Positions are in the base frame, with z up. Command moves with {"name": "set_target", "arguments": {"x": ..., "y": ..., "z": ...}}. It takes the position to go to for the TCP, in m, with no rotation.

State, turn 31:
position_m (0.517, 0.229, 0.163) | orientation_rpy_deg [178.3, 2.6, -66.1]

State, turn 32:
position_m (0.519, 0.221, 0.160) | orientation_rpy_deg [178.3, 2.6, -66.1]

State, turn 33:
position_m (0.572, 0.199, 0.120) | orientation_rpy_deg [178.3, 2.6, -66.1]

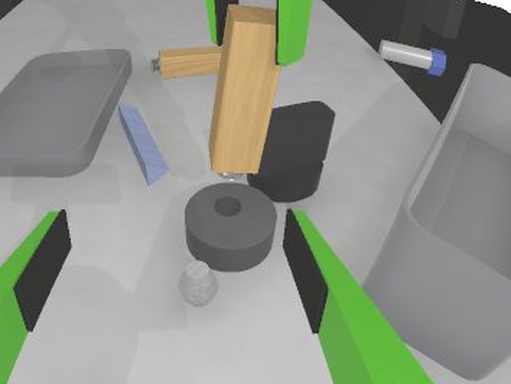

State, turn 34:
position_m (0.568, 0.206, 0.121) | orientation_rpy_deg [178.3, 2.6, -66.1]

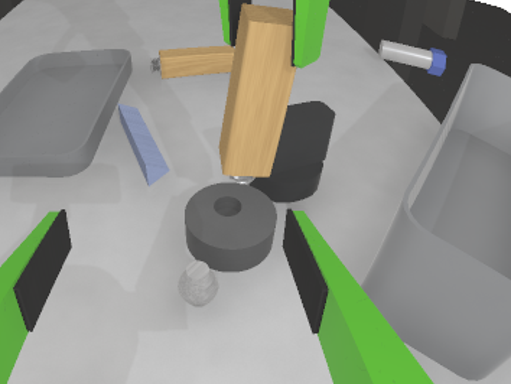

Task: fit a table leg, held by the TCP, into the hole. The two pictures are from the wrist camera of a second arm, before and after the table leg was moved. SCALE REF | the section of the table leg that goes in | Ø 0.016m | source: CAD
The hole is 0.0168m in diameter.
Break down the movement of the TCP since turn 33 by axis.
(-0.004, 0.007, 0.001)
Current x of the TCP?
0.568
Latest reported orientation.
[178.3, 2.6, -66.1]
